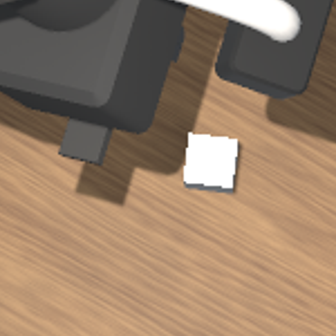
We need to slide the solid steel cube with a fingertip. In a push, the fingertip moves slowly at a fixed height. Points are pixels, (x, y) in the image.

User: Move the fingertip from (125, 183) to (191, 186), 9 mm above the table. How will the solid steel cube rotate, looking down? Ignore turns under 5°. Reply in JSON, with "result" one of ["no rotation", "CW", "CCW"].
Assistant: {"result": "CCW"}

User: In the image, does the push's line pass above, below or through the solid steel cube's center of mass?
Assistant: Below it

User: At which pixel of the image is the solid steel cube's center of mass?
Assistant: (211, 164)
